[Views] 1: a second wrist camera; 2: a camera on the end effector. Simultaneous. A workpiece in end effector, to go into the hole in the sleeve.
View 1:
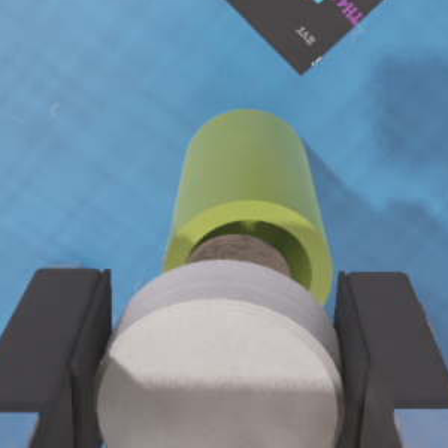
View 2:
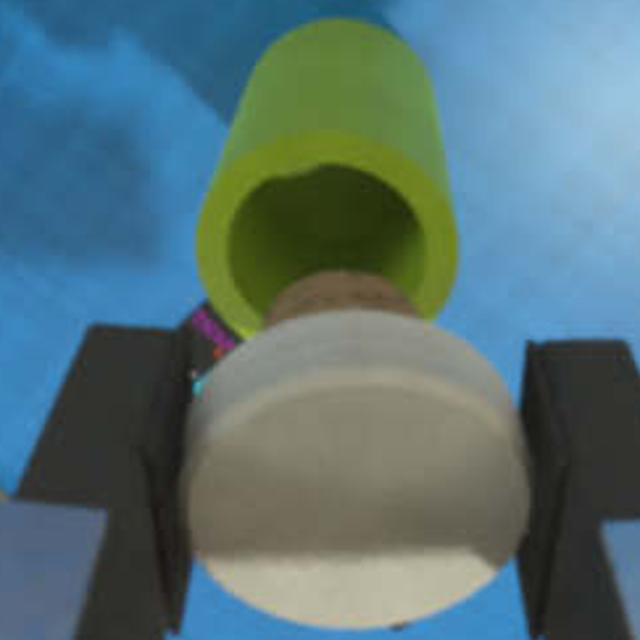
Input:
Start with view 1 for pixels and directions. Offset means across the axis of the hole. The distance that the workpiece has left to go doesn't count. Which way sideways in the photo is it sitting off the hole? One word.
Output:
left
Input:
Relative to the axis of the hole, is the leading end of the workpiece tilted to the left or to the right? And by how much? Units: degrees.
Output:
right, 4°
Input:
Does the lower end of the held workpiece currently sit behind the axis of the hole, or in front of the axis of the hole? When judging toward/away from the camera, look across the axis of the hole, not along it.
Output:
in front
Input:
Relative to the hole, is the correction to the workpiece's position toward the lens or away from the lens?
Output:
Away from the lens
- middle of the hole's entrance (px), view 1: [247, 277]
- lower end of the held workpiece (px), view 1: [236, 283]
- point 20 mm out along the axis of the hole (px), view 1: [249, 350]
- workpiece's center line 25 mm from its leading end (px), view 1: [221, 390]
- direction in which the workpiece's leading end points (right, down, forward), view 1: [-0.01, -0.28, 0.96]
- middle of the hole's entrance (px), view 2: [326, 255]
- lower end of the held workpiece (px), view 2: [342, 341]
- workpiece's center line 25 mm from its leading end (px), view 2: [356, 489]
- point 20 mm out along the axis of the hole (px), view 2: [318, 348]
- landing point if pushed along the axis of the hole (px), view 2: [344, 296]
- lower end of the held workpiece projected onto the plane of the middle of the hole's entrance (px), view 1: [237, 251]
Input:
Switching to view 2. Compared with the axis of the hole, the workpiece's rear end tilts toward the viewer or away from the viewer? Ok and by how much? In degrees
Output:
0°
